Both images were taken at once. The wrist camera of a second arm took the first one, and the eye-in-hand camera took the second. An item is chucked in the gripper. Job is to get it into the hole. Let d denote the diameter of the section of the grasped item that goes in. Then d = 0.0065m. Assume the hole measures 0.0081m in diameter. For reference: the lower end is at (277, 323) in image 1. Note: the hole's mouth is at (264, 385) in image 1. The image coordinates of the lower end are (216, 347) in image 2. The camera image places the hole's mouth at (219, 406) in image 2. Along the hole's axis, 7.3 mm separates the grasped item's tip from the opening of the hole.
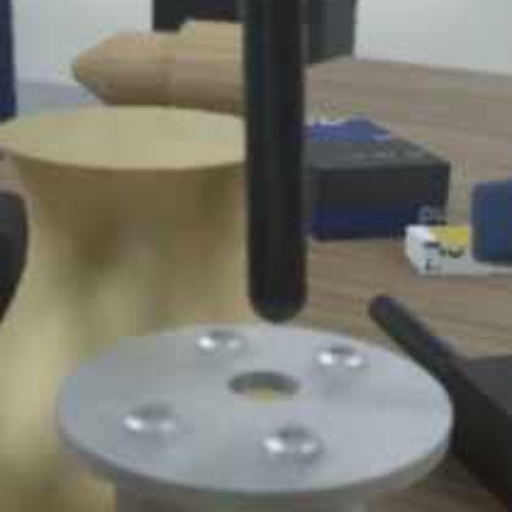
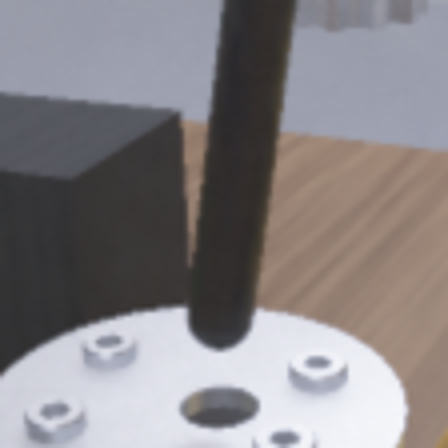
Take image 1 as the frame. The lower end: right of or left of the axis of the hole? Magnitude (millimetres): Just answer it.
right, 1.2 mm
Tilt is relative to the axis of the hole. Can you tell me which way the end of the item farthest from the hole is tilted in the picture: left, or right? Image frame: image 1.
Left
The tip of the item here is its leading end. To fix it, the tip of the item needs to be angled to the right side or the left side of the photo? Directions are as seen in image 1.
It needs to be angled to the left side.
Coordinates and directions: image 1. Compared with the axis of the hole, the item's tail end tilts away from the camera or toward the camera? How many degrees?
away, 9 degrees
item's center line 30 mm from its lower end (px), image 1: (273, 34)
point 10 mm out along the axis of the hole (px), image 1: (267, 299)
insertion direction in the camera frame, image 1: [-0.04, 0.92, 0.38]
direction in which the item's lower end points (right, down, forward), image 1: [0.01, 0.97, 0.23]
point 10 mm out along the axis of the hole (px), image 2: (215, 316)
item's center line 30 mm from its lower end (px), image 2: (255, 38)
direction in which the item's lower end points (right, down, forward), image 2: [-0.12, 0.94, 0.31]
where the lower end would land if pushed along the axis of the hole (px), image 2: (219, 413)
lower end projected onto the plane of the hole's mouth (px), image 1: (275, 385)
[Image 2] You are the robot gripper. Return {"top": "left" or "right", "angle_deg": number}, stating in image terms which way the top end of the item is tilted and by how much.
{"top": "right", "angle_deg": 9}
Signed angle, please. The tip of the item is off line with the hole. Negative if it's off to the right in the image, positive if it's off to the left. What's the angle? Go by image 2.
9°
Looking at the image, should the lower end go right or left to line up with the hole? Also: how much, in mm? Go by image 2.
right, 0.1 mm
